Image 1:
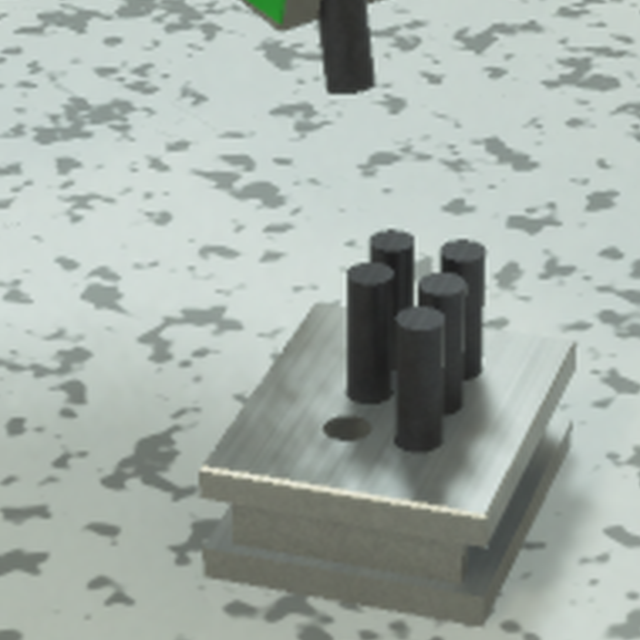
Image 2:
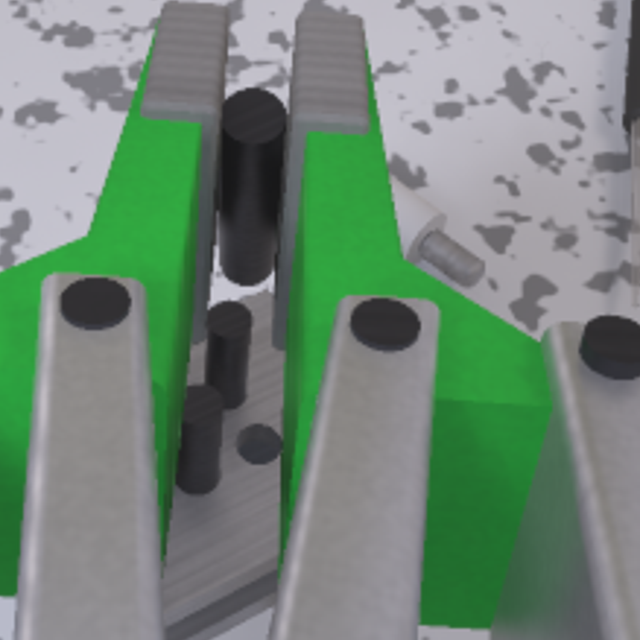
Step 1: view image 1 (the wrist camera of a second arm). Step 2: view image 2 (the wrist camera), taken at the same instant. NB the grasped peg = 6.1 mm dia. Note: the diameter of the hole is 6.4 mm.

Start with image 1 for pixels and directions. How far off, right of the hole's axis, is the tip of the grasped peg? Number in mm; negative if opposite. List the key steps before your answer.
Tip at (351, 88), hole at (347, 428)
Gap along the axis ≈ 44.3 mm
Pushed straight in, it lands at (351, 409)
Its miss has a component of 4.6 px right
Scale that way ≈ 7.69 px/mm
Offset = 4.6 / 7.69 = 0.6 mm
Final answer: 0.6
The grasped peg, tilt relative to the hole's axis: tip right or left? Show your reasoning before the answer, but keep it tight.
Tip at (351, 88)
10 mm back along its center line: (341, 3)
If it were straight, that would be at (351, 7)
The difference has a component of 9.9 px left
At about 8.48 px/mm, that's 9.9 / 8.48 = 1.2 mm
Its top leans asin(1.2 / 10) = 7° that way, so its tip points right
Final answer: right
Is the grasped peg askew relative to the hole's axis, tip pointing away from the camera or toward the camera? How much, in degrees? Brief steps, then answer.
Tip at (351, 88)
10 mm back along its center line: (341, 3)
If it were straight, that would be at (351, 7)
The difference has a component of 5.5 px away from the camera
At about 3.27 px/mm, that's 5.5 / 3.27 = 1.7 mm
Its top leans asin(1.7 / 10) = 10° that way, so its tip points toward the camera
Final answer: toward, 10 degrees
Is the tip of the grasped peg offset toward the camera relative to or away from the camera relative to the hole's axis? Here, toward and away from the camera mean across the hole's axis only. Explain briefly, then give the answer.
Image 1: tip at (351, 88), hole at (347, 428)
Image 2: tip at (247, 261), hole at (258, 444)
Let g be the gap along the axis, d the offset away from image 1's camera, and s the offset to the right in image 1
s ≈ 0.6 mm
In image 1 it looks 40.5 mm out along the axis: 0.86 g + 0.51 d = 40.5
In image 2 it looks 19.4 mm out along the axis: 0.51 g - 0.69 d + 0.52 s = 19.4
Solving: g = 44.1 mm, d = 5.0 mm
Final answer: away
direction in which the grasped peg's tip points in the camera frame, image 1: [0.13, 0.87, 0.47]
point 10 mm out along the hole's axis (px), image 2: (263, 405)
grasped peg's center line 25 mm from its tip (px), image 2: (252, 141)
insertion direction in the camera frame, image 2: [-0.07, 0.67, 0.74]
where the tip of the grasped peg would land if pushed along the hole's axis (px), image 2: (231, 464)
